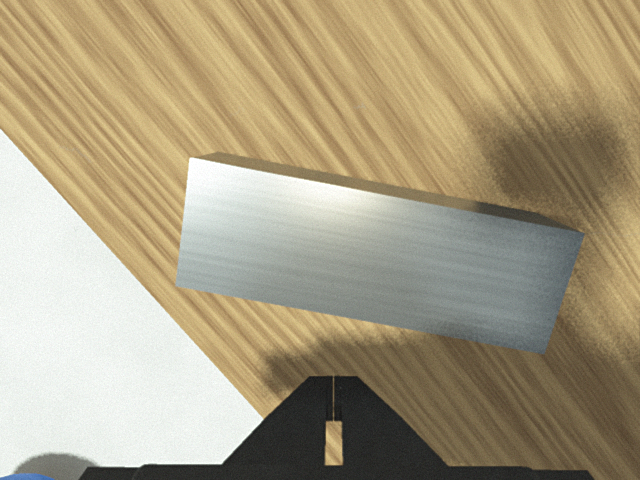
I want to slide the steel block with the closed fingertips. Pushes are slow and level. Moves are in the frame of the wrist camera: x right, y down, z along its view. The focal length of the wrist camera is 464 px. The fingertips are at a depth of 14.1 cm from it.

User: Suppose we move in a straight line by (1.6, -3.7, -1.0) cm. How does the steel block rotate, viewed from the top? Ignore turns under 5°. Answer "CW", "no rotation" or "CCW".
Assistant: CCW
